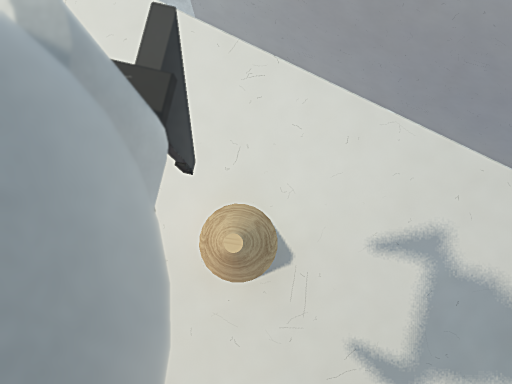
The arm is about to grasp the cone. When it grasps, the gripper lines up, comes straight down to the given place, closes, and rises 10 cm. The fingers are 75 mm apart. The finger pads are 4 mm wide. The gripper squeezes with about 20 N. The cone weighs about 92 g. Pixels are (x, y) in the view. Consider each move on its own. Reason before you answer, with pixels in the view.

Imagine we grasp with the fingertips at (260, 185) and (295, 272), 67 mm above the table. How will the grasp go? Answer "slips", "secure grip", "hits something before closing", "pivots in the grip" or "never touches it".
Way in: clear.
Between the pads: nothing. They close 21 mm to the side of it.
Answer: never touches it

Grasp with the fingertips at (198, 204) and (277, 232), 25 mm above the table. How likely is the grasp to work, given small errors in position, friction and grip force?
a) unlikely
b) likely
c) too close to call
Way in: clear.
The fingers overlap it by 29 mm from their tips.
They only catch its edge, so the first finger pushes it aside.
Answer: a

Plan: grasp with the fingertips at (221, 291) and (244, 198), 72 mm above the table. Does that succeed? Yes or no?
Way in: clear.
The fingers overlap it by 15 mm from their tips.
Width at the pads: 23 mm
Once gripped, the pads press on it about 20° from head-on.
Weight: about 92 g
Center of mass: (237, 242), 1 mm horizontally from the middle of where it's gripped
The pads can hold that.
Answer: Yes

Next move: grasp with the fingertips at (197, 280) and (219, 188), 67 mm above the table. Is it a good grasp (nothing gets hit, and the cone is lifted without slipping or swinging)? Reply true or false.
Way in: clear.
Between the pads: nothing. They close 6 mm to the side of it.
Answer: false

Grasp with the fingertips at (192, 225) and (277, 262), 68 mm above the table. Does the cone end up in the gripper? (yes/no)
Way in: clear.
The fingers overlap it by 19 mm from their tips.
Width at the pads: 27 mm
Once gripped, the pads press on it about 20° from head-on.
Weight: about 92 g
Center of mass: (237, 242), 1 mm horizontally from the middle of where it's gripped
The pads can hold that.
Answer: yes

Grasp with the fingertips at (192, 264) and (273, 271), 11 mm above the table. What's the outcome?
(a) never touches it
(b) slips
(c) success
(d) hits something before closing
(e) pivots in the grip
Way in: clear.
The fingers overlap it by 35 mm from their tips.
They meet a corner or a slope.
That's too steep for friction to hold.
Answer: b
